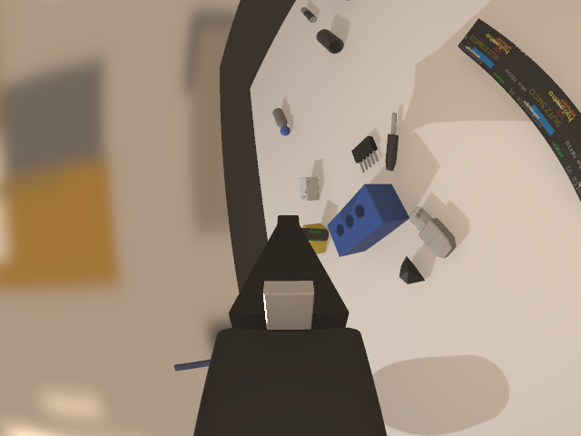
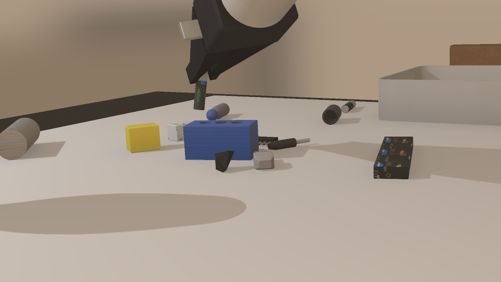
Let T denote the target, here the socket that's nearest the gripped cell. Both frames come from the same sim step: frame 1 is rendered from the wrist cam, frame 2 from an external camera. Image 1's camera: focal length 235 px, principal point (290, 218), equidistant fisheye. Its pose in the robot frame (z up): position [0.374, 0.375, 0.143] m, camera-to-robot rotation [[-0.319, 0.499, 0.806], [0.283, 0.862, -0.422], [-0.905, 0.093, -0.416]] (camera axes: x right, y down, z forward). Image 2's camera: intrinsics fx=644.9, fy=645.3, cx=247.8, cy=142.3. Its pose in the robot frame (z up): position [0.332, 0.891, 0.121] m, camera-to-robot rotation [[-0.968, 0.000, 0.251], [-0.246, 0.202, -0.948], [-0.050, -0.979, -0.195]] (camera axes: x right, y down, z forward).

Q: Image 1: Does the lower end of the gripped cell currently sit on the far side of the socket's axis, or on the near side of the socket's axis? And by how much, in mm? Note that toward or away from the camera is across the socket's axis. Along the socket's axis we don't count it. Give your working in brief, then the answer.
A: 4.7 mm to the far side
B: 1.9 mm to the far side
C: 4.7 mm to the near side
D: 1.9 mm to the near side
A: Image 1: tip at (325, 235), socket at (339, 229)
Image 2: tip at (198, 109), socket at (205, 122)
Let g be the gap along the axis, d the offset away from image 1's camera, and s the offset downward in image 1
s ≈ 2.7 mm
In image 1 it looks 12.9 mm out along the axis: 0.81 g + 0.59 d = 12.9
In image 2 it looks -5.3 mm across the axis (right is positive): -0.76 d - 0.65 s = -5.3
Solving: g = 12.5 mm, d = 4.7 mm
So: A
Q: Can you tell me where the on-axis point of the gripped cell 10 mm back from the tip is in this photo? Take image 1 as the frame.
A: (315, 234)
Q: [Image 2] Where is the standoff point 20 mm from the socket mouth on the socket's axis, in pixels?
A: (203, 101)
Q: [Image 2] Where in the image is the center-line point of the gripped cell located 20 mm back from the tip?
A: (200, 88)
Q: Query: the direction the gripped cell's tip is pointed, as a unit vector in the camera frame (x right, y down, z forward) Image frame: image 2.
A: [-0.10, 0.99, 0.11]
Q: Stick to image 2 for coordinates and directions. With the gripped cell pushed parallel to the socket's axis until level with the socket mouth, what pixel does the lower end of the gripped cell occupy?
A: (199, 122)
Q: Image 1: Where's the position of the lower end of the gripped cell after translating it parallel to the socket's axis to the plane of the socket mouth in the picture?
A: (337, 233)
